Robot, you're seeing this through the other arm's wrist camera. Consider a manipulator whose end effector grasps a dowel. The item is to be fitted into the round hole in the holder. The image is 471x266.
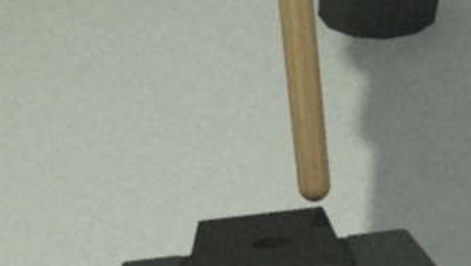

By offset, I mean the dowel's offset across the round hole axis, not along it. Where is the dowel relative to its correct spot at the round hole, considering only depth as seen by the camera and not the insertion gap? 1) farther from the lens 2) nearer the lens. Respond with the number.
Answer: 1
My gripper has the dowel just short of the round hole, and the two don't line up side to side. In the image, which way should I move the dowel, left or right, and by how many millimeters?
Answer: Left, 6.6 mm
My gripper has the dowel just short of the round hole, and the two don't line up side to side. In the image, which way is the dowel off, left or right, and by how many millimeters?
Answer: Right, 6.6 mm
